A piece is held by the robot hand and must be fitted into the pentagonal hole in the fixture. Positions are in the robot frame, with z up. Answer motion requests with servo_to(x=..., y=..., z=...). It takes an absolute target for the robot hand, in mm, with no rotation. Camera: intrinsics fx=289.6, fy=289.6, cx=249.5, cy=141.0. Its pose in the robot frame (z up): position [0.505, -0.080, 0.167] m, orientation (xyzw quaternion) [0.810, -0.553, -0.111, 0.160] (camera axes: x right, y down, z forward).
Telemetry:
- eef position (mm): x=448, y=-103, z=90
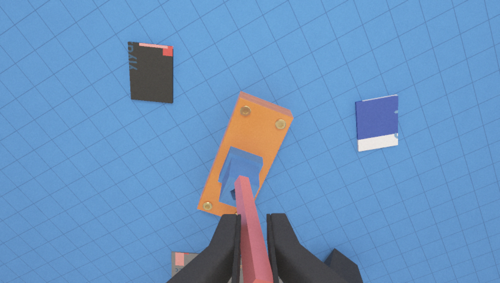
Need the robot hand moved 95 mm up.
servo_to(x=448, y=-103, z=185)
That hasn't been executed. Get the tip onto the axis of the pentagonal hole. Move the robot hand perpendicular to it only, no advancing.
servo_to(x=441, y=-104, z=90)
